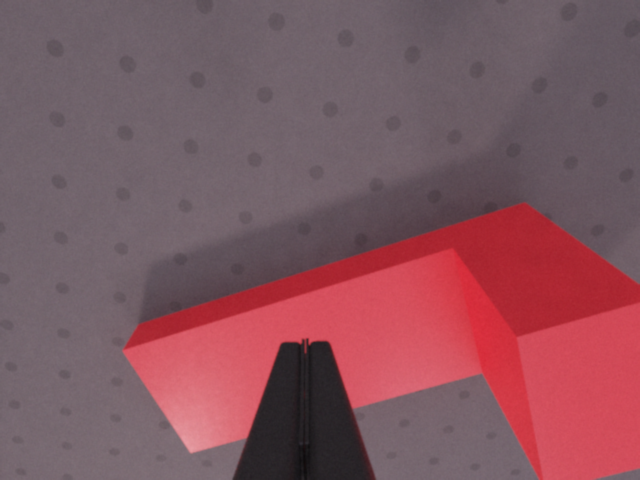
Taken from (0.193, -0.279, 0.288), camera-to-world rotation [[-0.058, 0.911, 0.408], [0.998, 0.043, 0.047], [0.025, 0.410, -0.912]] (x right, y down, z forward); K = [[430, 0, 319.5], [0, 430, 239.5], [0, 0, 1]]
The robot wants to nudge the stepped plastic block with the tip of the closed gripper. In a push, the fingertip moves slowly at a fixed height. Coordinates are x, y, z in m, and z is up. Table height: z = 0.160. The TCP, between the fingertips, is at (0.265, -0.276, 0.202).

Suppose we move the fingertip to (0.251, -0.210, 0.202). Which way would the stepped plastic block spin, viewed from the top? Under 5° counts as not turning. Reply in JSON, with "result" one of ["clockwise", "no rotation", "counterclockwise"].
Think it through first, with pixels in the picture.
The push goes from (305, 360) to (577, 324).
In the picture, it goes mostly right.
The center of mass is at (410, 339). Projected to the push's height, it's at (430, 397).
The push's line passes above the center of mass.
Pushing right, above the center of mass, turns it clockwise.
Answer: {"result": "clockwise"}

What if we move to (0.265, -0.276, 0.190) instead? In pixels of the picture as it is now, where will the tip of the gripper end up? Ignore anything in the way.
(306, 329)

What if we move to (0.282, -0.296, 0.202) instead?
(225, 410)

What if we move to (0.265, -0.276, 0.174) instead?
(306, 299)

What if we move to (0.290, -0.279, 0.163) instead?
(294, 342)

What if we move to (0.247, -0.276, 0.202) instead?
(309, 300)
